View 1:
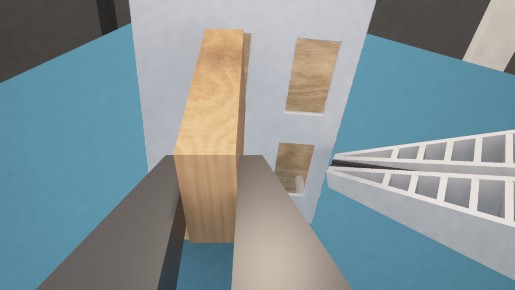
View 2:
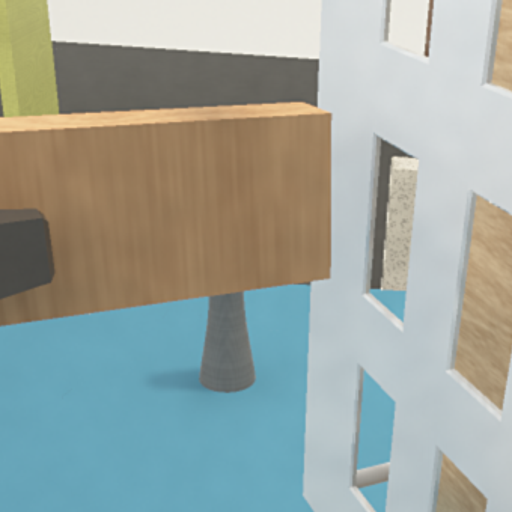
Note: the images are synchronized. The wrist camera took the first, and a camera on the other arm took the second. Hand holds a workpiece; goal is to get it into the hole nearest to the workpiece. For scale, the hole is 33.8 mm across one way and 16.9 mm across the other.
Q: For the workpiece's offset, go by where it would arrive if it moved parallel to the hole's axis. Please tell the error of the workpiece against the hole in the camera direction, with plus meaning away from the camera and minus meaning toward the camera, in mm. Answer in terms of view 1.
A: -10.3 mm

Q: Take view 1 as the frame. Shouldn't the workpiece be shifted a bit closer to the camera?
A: No

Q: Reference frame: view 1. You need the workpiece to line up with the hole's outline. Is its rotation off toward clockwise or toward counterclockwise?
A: It's off toward counterclockwise.

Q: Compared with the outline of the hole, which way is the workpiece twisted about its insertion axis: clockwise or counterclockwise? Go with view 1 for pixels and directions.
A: It's twisted counterclockwise.
